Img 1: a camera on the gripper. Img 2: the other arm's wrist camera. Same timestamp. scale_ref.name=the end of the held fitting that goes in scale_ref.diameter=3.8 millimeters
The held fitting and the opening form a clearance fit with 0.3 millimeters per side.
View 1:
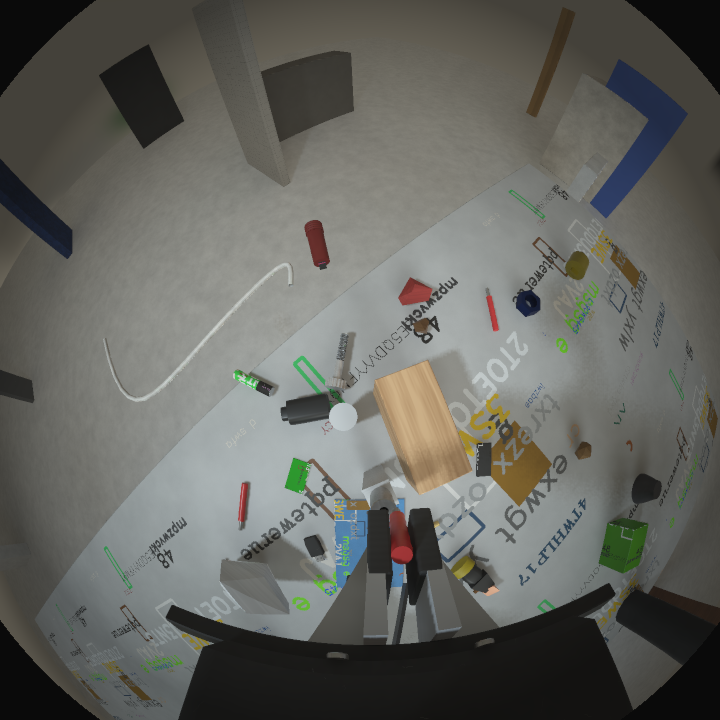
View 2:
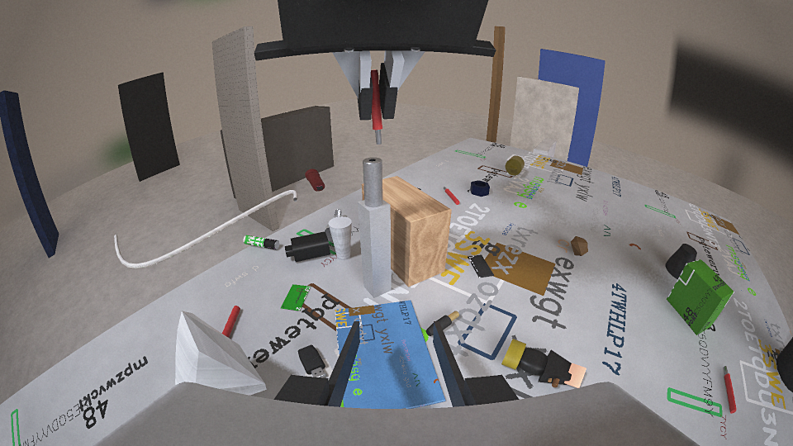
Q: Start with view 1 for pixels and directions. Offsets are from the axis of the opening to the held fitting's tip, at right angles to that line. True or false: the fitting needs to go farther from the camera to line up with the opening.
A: True
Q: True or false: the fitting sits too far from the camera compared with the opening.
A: False
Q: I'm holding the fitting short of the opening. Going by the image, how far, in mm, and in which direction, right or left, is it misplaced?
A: 6 mm, right
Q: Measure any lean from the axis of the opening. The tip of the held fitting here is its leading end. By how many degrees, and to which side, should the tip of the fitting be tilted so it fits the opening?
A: 4° to the left
